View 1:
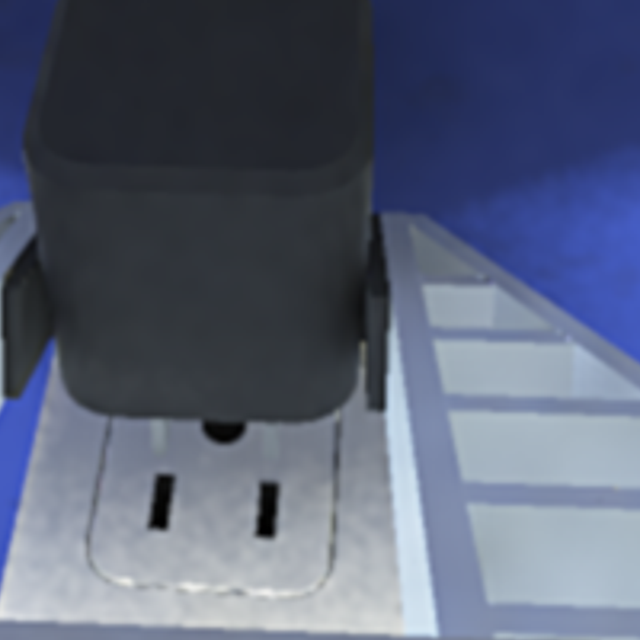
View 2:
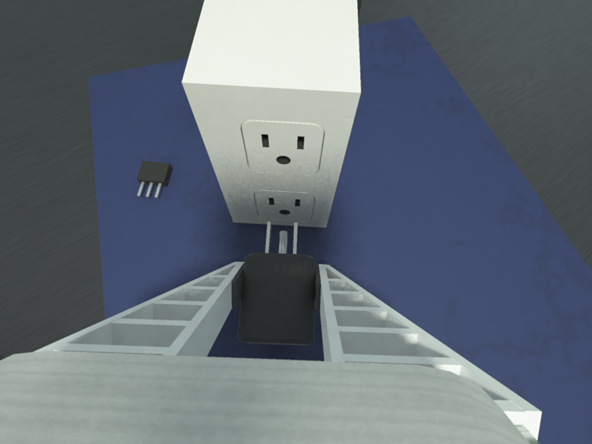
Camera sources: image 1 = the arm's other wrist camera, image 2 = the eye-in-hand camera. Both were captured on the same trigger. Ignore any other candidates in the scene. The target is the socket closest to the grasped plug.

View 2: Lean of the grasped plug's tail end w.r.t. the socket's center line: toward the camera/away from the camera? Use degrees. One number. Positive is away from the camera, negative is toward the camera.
3
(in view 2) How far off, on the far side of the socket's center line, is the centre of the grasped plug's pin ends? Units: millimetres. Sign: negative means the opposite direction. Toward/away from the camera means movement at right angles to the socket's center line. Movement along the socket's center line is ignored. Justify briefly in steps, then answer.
View 2: tip at x=283, y=227, socket at x=284, y=207
View 1: tip at x=220, y=398, socket at x=219, y=466
Let g be the gap along the axis, d the offset away from view 2's camera, and s the offset to the right in view 2
s ≈ 0.2 mm
In view 2 it looks 10.3 mm out along the axis: 0.89 g + 0.46 d = 10.3
In view 1 it looks 7.8 mm out along the axis: 0.49 g + 0.86 d + 0.15 s = 7.8
Solving: g = 9.8 mm, d = 3.5 mm
Answer: 3.5
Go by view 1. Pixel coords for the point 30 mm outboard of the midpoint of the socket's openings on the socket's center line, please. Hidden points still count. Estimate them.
x=215, y=322
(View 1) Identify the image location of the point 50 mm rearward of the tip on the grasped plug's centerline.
x=207, y=88
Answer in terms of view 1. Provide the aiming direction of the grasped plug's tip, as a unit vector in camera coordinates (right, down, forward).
[-0.01, 0.76, 0.65]
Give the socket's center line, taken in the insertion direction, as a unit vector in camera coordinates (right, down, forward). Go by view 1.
[-0.02, 0.73, 0.69]
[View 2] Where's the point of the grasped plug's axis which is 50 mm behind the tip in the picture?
x=277, y=333
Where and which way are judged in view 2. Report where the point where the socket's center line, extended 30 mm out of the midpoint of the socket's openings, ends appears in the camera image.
x=280, y=264
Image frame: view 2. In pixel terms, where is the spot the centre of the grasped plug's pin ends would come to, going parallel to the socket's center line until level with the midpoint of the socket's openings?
x=284, y=210
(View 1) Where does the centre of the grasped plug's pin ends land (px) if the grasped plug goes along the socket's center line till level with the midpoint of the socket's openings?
x=221, y=442
